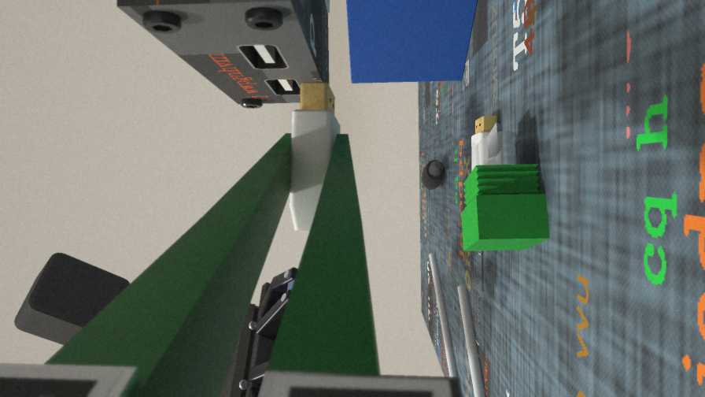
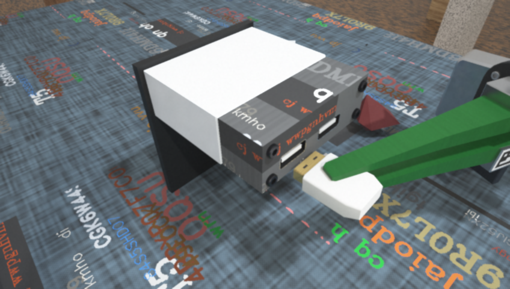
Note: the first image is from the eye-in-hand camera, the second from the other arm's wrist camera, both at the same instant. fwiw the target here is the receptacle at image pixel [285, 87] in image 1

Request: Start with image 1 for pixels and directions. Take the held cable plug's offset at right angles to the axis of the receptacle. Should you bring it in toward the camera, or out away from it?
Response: Out away from it

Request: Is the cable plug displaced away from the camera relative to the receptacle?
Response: No

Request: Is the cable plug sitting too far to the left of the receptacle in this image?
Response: No

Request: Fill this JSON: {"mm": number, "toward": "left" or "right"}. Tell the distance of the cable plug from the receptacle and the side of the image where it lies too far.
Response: {"mm": 9, "toward": "right"}

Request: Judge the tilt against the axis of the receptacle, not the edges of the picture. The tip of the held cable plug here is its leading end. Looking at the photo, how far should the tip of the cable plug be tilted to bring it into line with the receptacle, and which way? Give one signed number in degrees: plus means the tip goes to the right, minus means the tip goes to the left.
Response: -2°
